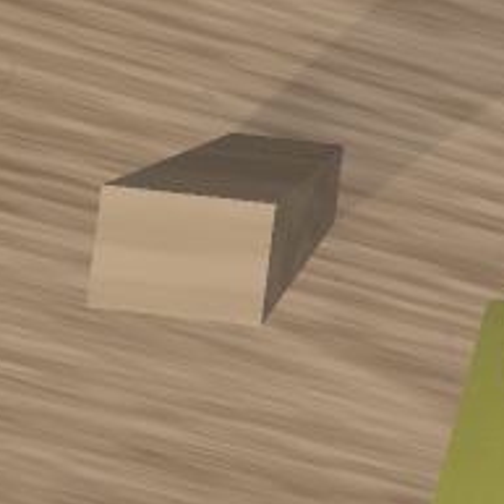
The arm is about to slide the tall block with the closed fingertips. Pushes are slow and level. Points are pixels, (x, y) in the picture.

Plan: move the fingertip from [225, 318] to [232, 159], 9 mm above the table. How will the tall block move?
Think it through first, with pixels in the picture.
In the picture, it goes mostly up.
The center of mass is at [243, 208]. Projected to the push's height, it's at [277, 181].
The push's line passes left of the center of mass.
Pushing up, left of the center of mass, turns it clockwise.
Answer: It slides, and turns clockwise by about 45° (seen from above).
